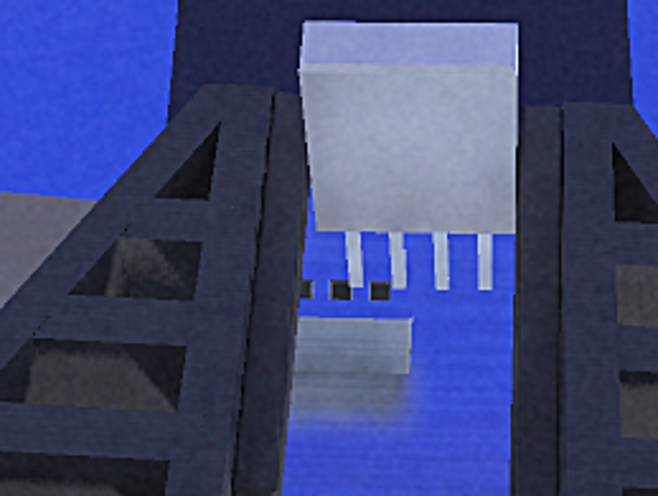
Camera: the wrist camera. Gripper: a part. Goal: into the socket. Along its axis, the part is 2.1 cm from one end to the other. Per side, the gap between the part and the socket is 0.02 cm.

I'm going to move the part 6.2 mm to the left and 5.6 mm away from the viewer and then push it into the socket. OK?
No. Tilt the part's back end 3° to the right and 4° toward the viewer, pivoting on its tip. Twist it 2° anticlockwise, as seen from its back end. Then make that move, and slide it straight in.
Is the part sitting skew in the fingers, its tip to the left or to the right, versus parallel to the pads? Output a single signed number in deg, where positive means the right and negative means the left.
+3
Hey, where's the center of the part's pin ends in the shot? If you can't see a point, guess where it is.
(420, 283)
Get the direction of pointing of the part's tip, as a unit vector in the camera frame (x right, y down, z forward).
[0.06, 0.62, 0.78]
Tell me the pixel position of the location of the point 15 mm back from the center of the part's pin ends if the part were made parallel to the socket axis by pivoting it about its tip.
(428, 131)
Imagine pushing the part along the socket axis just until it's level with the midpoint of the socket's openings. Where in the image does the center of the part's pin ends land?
(416, 365)
